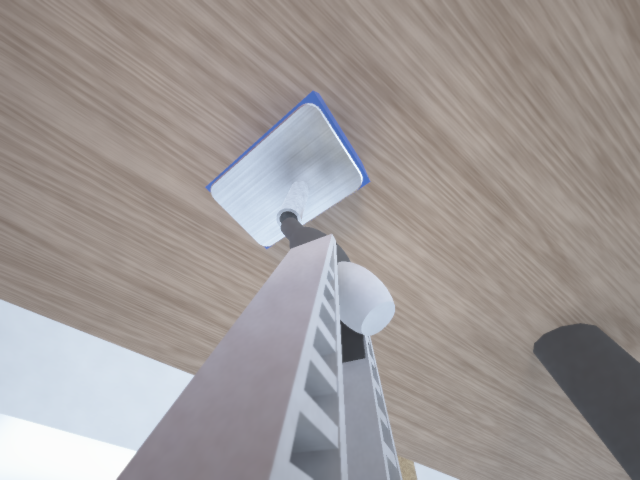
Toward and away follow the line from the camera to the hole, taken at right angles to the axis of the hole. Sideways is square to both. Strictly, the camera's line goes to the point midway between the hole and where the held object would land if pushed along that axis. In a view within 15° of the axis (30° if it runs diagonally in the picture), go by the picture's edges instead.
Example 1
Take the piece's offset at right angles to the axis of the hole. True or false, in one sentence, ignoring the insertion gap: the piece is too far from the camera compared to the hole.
False, it is not too far from the camera.
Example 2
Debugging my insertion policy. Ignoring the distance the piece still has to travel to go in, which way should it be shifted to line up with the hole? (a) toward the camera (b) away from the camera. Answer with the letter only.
b
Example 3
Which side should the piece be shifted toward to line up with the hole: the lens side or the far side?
the far side
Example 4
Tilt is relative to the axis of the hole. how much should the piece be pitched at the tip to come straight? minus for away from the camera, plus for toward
+14.6°
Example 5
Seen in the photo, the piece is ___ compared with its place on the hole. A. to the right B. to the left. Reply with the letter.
A
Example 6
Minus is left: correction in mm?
-1.3 mm
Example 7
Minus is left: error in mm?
1.3 mm
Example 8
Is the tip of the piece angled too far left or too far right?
Too far left
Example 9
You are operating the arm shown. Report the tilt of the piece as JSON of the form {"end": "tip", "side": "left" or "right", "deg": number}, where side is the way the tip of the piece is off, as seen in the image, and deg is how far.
{"end": "tip", "side": "left", "deg": 28.3}
